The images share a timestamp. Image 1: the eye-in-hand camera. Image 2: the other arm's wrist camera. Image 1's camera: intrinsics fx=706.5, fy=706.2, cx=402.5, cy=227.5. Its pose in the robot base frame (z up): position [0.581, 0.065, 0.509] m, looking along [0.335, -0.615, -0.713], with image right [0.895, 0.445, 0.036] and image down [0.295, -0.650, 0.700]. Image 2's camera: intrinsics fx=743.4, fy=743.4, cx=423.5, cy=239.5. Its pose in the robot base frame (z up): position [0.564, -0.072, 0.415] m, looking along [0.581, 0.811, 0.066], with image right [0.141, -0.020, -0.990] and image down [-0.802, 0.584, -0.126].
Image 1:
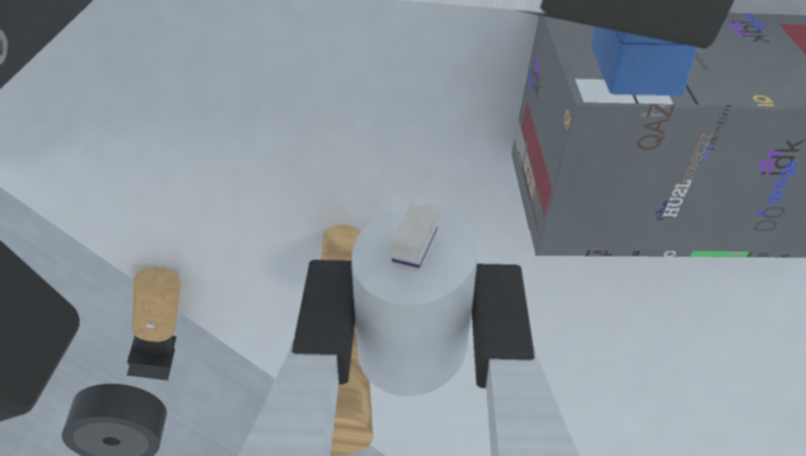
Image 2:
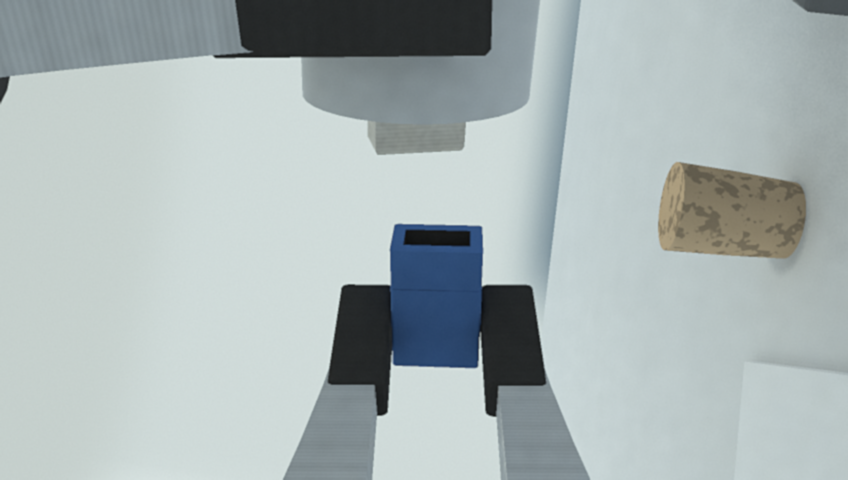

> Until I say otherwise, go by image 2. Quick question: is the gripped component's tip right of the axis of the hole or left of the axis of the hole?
left
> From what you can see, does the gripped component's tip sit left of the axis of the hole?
yes
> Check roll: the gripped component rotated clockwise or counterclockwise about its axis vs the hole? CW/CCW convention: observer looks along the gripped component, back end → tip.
counterclockwise
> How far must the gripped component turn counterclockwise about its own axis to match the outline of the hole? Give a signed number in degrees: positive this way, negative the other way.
-17
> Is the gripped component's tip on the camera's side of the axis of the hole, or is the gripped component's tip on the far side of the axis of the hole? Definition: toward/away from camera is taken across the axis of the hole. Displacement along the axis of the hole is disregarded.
camera's side
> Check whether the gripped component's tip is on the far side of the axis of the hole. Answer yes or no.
no
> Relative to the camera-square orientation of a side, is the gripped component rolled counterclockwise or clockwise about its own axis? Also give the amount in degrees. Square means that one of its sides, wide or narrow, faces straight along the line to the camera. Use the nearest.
counterclockwise, 14 degrees
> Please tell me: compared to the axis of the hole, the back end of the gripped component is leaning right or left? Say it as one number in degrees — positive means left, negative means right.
-2
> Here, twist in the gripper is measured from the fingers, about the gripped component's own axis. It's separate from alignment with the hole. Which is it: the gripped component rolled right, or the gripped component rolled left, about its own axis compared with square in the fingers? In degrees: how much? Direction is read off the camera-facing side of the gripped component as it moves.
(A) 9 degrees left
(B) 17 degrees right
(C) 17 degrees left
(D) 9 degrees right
B
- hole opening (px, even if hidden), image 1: (634, 68)
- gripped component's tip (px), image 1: (415, 223)
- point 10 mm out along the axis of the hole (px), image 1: (620, 128)
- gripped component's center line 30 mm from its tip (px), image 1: (413, 336)
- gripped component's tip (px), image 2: (415, 145)
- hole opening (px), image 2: (437, 237)
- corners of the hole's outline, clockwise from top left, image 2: (405, 229), (470, 230), (470, 246), (403, 245)
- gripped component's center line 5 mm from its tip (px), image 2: (416, 104)
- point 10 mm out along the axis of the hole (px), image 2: (437, 184)
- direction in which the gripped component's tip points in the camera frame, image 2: [-0.04, 0.88, 0.47]
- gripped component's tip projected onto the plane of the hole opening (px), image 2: (416, 345)
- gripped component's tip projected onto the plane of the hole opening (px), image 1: (418, 70)
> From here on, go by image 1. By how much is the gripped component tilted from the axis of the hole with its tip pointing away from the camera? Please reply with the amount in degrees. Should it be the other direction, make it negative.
-2
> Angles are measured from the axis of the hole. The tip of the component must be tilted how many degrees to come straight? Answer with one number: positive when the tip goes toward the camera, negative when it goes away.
-2°
